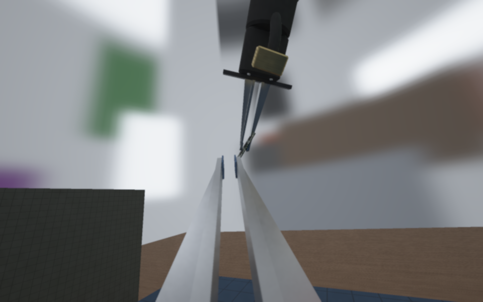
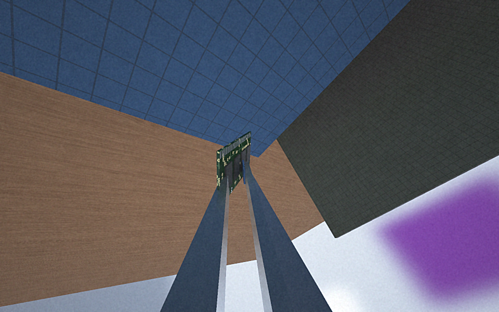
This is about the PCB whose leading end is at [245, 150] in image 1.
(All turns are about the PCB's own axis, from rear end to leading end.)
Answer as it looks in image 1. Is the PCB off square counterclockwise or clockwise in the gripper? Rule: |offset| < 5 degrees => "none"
Clockwise
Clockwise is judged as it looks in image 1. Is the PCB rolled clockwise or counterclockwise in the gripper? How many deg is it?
Clockwise, 20 degrees
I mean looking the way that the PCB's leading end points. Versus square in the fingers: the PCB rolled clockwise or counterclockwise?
Counterclockwise
